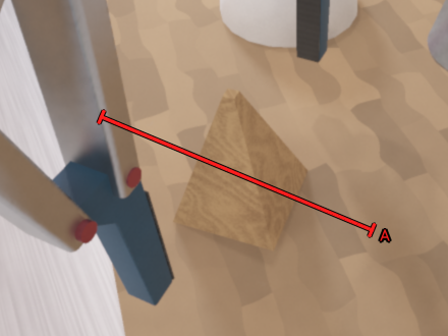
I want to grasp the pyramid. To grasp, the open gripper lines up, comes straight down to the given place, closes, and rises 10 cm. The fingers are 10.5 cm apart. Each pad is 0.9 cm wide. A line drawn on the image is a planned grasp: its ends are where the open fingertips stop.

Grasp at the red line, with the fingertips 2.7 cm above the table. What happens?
It's held firmly, and lifts cleanly.
